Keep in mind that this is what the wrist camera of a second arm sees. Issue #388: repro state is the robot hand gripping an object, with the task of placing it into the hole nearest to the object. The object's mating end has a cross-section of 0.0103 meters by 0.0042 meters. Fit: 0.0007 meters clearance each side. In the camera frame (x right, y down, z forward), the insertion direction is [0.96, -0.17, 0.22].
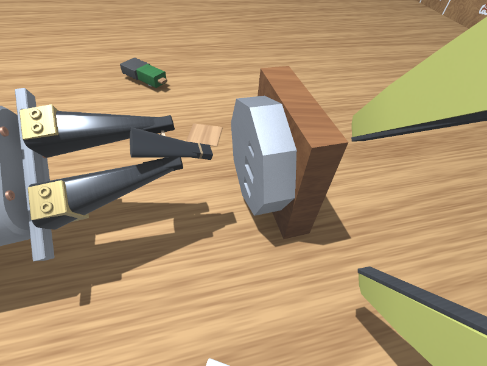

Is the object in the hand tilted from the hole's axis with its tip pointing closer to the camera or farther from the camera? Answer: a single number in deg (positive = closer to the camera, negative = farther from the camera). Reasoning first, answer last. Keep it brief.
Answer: If it were straight, the object would be seen about 83° from end-on
It's seen about 69° from end-on
Its rear end leans 83 - 69 = 14° closer to the camera, so its tip points farther from the camera
Answer: -14

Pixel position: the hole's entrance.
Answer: (251, 148)

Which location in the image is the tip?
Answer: (210, 152)

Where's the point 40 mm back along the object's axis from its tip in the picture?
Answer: (144, 143)

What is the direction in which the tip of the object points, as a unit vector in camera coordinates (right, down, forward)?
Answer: [0.88, 0.07, 0.47]

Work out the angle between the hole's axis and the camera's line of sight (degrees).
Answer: 75°

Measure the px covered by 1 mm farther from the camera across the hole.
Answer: 0.4

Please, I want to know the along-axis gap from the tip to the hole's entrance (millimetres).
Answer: 26.7 mm

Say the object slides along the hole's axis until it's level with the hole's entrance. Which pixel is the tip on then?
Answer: (251, 146)
